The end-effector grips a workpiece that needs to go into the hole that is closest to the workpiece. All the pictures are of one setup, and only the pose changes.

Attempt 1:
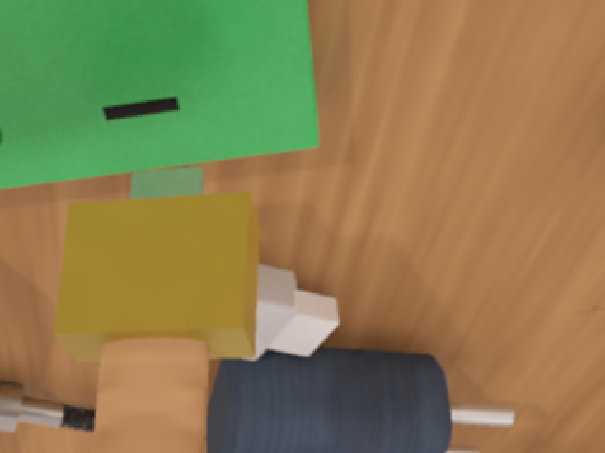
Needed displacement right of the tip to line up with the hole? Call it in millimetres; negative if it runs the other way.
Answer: -4.1
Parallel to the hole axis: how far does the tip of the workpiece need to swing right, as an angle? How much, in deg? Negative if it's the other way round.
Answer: -3
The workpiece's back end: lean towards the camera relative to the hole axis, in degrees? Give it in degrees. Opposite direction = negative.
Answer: -10

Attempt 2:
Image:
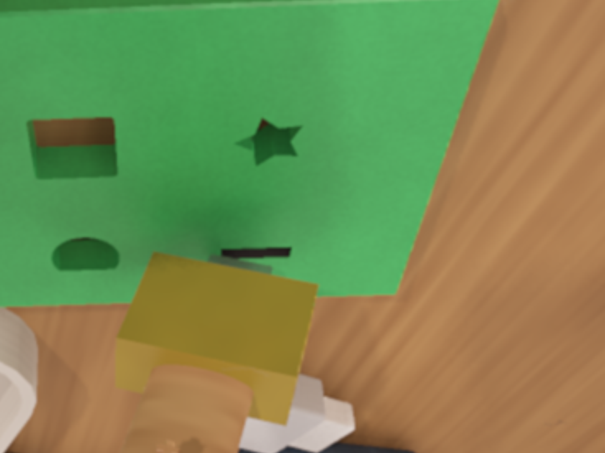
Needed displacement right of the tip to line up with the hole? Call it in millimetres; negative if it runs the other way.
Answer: 2.4
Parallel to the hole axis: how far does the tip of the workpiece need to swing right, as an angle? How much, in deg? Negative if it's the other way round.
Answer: -15
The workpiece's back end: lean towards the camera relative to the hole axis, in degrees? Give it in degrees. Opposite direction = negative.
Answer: 16
